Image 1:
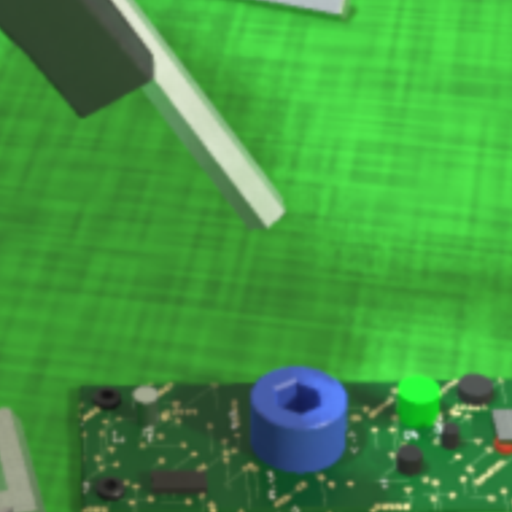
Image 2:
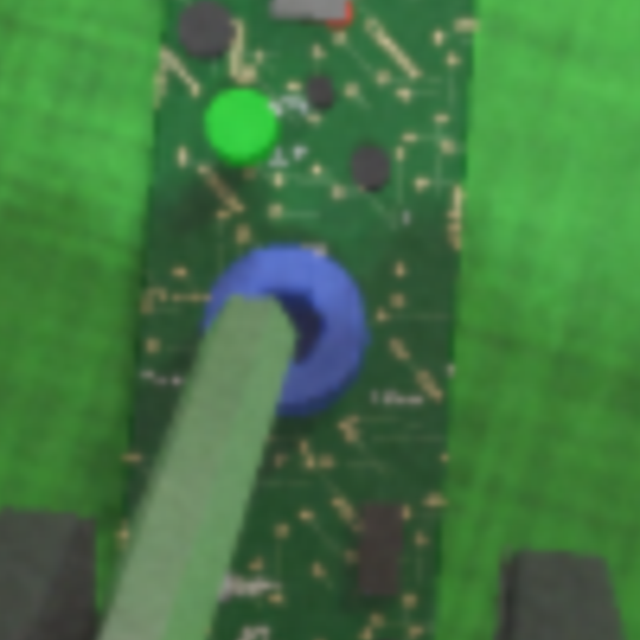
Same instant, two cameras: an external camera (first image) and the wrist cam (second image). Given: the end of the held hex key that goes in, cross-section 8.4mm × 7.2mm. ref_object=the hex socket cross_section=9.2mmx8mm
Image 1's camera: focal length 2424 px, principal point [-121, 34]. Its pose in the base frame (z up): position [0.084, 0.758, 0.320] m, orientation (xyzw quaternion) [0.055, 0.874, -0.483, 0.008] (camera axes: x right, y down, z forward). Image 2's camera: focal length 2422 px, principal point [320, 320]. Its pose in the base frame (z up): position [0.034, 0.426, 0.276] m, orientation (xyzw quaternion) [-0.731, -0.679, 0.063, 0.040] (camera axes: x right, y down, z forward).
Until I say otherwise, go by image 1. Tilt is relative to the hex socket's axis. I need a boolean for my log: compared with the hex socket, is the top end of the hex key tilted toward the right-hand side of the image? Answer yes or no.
no
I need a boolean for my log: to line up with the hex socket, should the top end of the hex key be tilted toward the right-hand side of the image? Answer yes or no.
yes
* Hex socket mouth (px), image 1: [298, 396]
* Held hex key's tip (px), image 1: [267, 216]
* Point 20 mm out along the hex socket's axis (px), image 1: [301, 313]
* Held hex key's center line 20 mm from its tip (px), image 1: [208, 137]
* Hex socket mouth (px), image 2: [283, 325]
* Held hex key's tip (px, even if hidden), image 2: [252, 330]
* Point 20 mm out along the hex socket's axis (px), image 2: [273, 297]
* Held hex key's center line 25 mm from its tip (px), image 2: [210, 452]
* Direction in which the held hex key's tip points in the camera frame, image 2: [0.11, -0.40, 0.91]
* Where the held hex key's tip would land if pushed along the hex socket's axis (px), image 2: [277, 384]
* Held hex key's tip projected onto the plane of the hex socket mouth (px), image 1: [263, 396]
